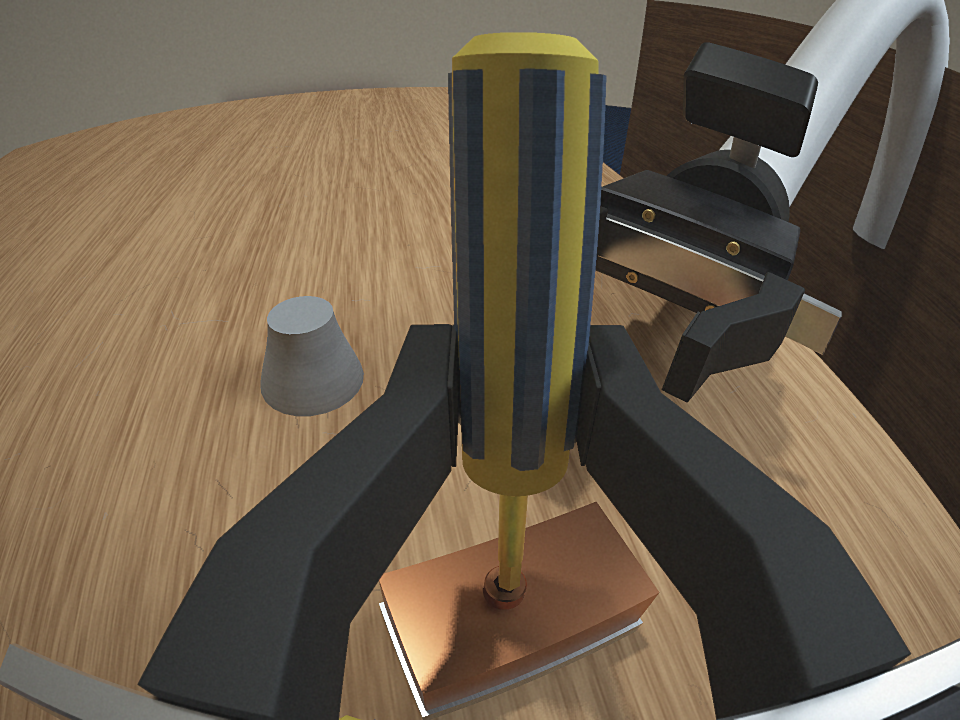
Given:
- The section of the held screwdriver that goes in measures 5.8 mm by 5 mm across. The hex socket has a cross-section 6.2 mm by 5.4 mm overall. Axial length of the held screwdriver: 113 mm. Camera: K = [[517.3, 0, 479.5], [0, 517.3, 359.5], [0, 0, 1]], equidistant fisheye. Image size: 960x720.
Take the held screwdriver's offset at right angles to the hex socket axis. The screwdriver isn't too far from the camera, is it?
No, it isn't.
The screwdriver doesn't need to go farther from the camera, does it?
Yes, it does.
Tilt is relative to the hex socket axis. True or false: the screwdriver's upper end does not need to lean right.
false
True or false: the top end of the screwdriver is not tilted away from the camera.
False
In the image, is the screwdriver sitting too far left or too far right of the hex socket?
Right
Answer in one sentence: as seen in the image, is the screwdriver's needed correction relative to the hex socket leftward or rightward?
Its needed correction is leftward.
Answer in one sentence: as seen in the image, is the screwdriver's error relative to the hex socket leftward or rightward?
Its error is rightward.
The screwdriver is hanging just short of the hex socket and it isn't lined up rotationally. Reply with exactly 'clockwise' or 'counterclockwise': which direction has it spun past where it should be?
clockwise
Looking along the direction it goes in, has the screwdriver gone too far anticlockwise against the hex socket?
No
